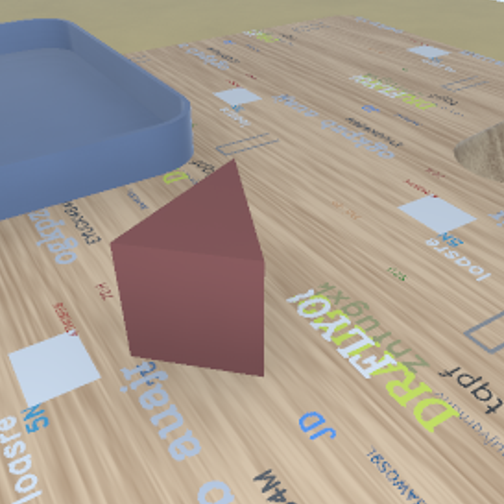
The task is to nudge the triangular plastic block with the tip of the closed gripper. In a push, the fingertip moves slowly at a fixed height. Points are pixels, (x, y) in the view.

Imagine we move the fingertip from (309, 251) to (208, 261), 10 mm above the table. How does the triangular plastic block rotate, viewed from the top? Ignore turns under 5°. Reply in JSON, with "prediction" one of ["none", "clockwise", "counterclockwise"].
{"prediction": "counterclockwise"}
